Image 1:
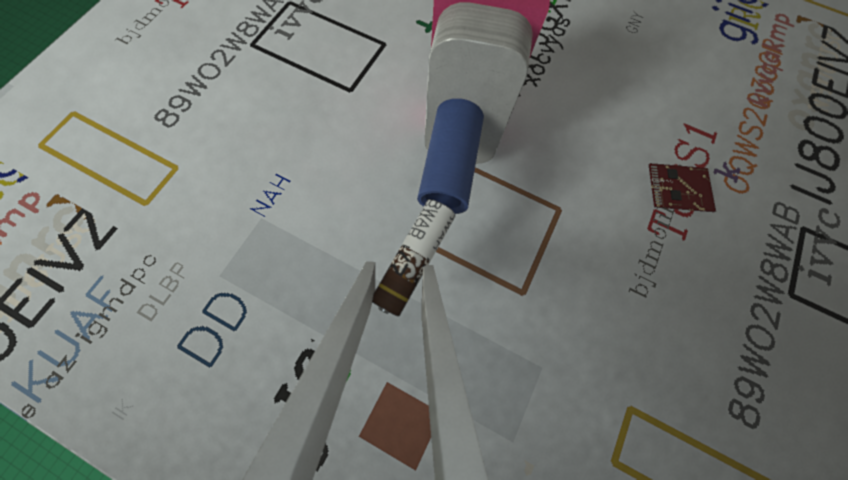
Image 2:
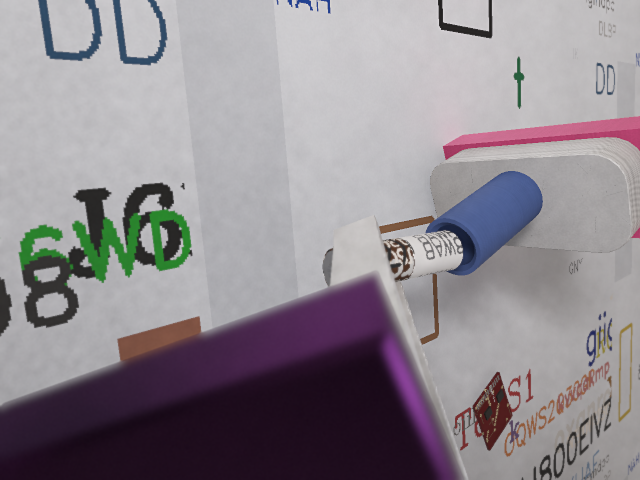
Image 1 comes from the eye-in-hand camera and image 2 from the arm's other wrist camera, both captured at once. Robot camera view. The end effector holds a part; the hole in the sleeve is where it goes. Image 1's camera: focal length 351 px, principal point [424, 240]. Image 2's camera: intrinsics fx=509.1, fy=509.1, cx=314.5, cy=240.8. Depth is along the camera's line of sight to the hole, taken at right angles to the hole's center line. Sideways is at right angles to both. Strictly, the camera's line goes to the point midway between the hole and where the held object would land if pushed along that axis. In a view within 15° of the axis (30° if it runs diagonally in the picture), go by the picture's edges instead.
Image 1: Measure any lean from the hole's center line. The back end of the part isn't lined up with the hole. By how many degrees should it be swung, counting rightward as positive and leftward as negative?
+18°

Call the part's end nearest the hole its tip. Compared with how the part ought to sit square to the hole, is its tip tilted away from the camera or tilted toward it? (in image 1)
Toward it
